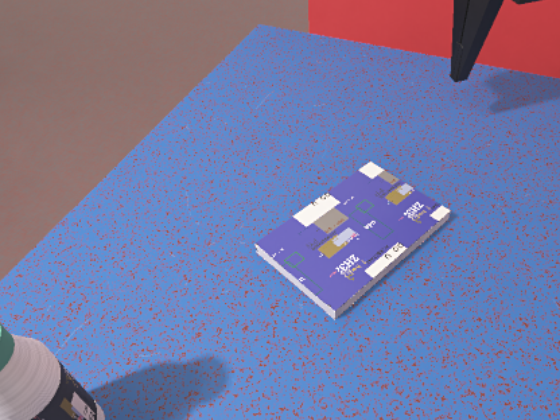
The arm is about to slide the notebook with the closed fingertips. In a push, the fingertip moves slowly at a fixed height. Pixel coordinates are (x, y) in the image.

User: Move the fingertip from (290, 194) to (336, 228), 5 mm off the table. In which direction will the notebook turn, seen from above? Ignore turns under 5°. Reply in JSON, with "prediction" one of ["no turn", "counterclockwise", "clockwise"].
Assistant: {"prediction": "counterclockwise"}
